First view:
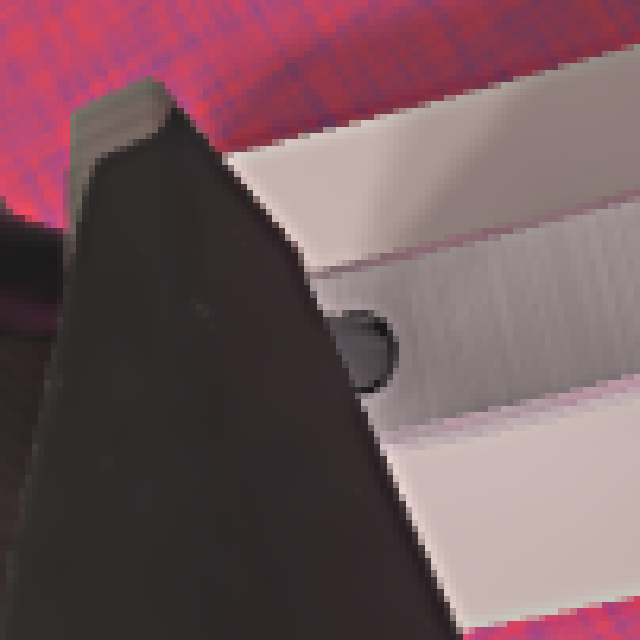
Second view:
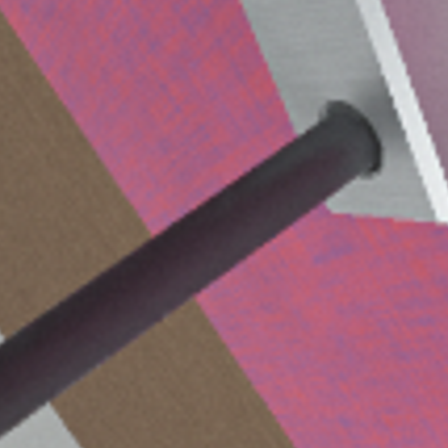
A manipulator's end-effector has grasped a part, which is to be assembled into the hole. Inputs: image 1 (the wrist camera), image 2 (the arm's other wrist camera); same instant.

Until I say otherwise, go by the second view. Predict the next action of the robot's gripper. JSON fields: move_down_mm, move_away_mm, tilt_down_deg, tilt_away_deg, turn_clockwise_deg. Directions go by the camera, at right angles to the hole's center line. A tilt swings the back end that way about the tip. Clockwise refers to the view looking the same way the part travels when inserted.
{"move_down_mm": -0.1, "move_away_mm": 0.2, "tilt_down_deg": 0, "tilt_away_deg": 0, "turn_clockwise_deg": 0}
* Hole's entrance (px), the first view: (356, 354)
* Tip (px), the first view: (356, 355)
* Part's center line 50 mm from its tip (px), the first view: (167, 314)
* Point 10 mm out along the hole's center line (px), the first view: (329, 348)
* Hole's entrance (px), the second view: (350, 140)
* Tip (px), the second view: (350, 141)
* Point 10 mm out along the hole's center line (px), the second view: (273, 194)
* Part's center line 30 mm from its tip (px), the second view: (104, 316)
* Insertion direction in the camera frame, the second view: [0.76, -0.56, 0.33]
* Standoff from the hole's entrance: 0.2 mm
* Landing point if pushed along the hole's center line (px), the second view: (351, 140)
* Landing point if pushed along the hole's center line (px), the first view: (356, 355)
